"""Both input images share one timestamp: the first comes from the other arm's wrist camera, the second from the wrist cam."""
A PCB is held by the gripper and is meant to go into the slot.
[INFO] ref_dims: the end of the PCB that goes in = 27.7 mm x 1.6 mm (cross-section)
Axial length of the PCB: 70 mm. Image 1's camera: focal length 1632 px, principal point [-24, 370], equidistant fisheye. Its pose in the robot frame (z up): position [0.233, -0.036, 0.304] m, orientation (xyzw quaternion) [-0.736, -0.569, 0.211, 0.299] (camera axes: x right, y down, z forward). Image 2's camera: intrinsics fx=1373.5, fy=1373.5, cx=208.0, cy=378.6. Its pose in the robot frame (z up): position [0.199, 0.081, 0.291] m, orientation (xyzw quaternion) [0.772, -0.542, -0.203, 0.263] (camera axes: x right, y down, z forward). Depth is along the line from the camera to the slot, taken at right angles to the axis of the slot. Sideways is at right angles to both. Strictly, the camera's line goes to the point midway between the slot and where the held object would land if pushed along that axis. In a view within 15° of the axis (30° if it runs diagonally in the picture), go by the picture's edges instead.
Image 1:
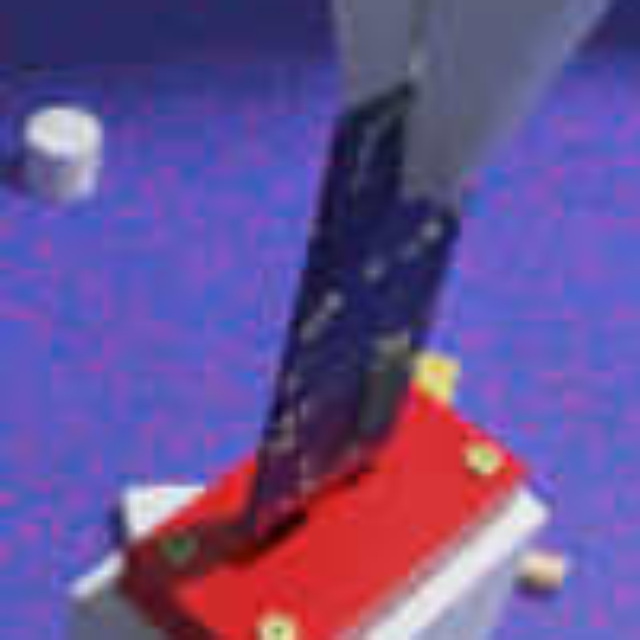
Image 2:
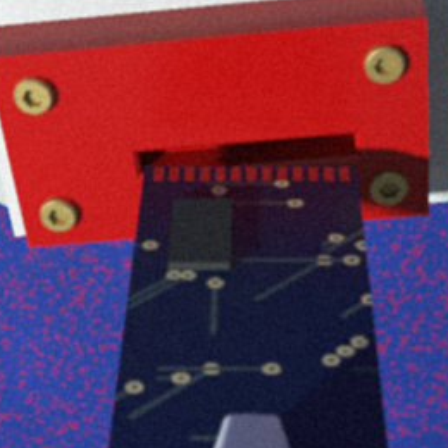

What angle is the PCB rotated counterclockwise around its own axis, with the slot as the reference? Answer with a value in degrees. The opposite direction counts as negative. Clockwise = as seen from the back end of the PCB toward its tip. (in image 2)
-5.5

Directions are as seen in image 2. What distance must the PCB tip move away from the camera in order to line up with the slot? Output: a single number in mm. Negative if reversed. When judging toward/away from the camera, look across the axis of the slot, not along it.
+1.6

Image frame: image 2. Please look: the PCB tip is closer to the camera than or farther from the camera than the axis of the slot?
Closer

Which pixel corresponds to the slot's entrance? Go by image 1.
[303, 509]

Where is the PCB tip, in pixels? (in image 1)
[317, 488]

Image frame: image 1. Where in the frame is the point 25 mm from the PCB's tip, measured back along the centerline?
[353, 363]

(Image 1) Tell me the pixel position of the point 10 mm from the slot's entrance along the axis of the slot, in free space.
[316, 464]

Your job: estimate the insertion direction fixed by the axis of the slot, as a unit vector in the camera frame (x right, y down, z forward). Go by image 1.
[-0.03, 0.68, 0.73]

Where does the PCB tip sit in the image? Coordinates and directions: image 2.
[250, 170]

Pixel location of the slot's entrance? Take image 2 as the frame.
[246, 155]

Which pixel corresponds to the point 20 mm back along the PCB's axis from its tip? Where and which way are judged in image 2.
[249, 255]

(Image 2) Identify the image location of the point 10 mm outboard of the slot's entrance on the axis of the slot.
[246, 194]

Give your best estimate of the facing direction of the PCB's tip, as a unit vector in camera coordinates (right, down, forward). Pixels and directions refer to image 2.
[0.03, -0.63, 0.78]

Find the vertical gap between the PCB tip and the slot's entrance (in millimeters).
6.8

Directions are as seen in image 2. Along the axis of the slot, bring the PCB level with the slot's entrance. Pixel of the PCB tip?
[250, 145]

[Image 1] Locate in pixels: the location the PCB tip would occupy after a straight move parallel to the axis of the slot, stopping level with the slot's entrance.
[308, 518]
